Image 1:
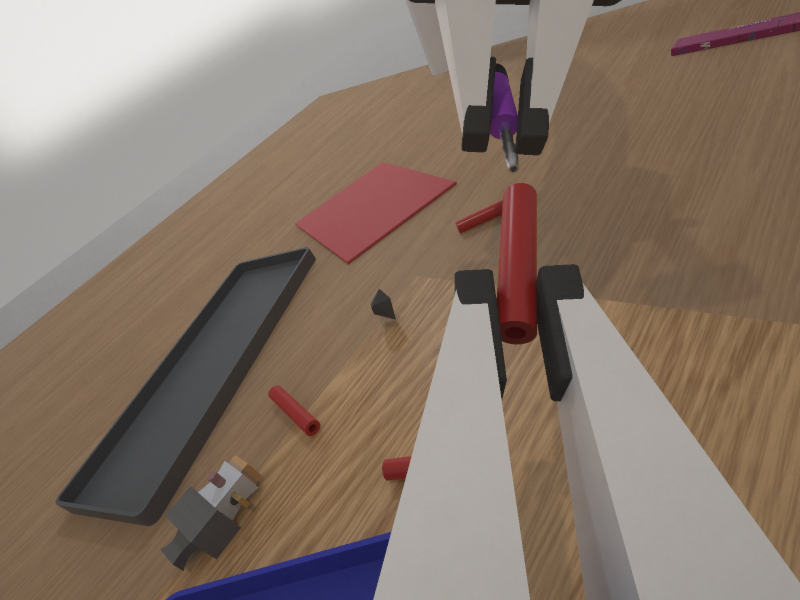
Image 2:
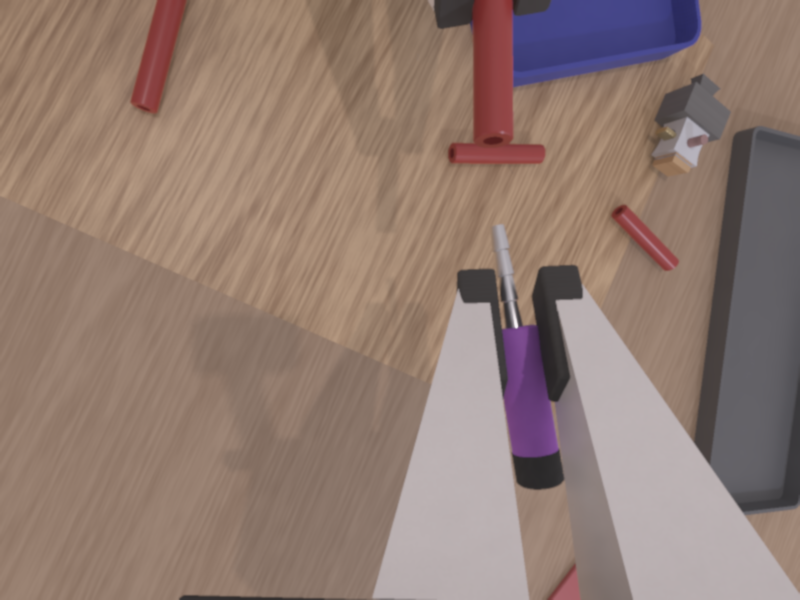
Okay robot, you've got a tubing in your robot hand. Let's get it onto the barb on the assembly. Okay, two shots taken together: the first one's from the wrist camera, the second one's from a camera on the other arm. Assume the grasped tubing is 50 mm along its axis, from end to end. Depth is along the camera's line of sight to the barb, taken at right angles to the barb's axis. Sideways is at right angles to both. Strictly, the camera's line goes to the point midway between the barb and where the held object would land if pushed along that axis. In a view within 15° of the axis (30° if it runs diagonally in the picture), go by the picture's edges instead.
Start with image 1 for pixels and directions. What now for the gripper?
Swing the tubing's tail end 9° right, pivoting on its leading end. Move the tubing 0.52 cm away from the camera. Then slide it straight on.
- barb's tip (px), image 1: (513, 169)
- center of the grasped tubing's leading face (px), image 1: (519, 195)
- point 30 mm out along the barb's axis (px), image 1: (528, 230)
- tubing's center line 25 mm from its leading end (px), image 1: (517, 256)
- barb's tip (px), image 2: (497, 226)
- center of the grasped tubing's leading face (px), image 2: (493, 140)
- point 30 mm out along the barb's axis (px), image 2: (477, 112)
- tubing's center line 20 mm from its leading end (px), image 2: (492, 62)
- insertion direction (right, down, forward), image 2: [0.15, 0.99, -0.05]
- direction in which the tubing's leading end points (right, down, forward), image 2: [-0.01, 1.00, -0.06]
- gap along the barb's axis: 2.02 cm
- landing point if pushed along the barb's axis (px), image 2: (506, 220)
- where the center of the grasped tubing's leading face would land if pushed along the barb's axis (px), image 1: (510, 156)
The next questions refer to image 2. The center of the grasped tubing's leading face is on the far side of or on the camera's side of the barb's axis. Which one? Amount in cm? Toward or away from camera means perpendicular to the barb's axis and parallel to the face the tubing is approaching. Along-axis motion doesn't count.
0.46 cm to the camera's side
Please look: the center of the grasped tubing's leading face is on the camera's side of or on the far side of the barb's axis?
camera's side
